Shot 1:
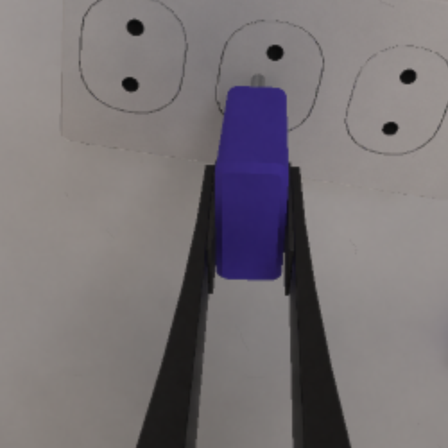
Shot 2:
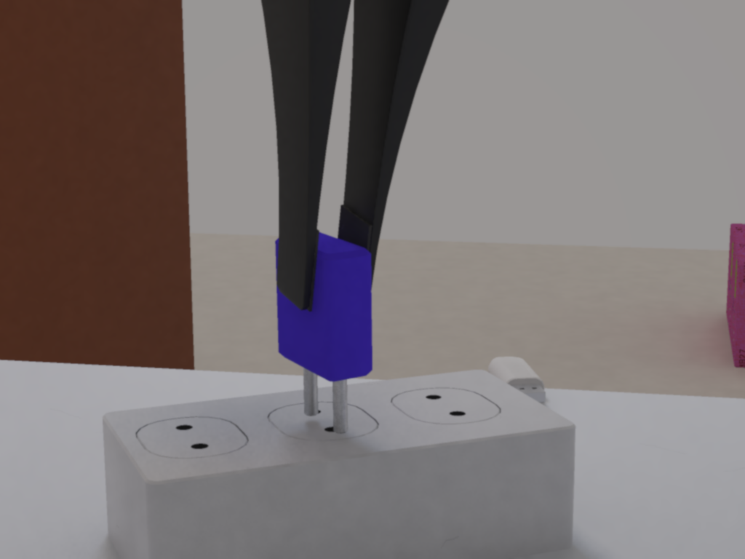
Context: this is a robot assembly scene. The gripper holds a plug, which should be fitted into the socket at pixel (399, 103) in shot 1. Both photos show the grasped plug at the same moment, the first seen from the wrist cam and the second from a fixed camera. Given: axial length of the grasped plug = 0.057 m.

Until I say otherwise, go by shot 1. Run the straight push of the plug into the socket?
Not yet. Turn the plug 9° clockwise, as seen from its back end. Move the plug 43.6 mm to the right and 9.6 mm further from the camera. Then guide it straight in.
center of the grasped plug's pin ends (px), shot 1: (257, 106)
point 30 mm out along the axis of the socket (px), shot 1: (421, 156)
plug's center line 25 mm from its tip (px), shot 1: (254, 151)
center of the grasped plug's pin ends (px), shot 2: (325, 422)
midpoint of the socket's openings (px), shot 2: (445, 405)
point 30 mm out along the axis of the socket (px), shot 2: (445, 314)
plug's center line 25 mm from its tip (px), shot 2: (324, 344)
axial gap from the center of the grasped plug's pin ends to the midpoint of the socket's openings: 2.0 mm
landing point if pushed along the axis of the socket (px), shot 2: (325, 429)
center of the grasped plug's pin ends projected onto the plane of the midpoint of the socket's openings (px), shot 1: (257, 103)

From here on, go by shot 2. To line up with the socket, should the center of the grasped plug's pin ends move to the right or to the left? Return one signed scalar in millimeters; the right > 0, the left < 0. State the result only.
+37.5

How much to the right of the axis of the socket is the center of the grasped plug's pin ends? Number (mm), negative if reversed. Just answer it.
-37.5
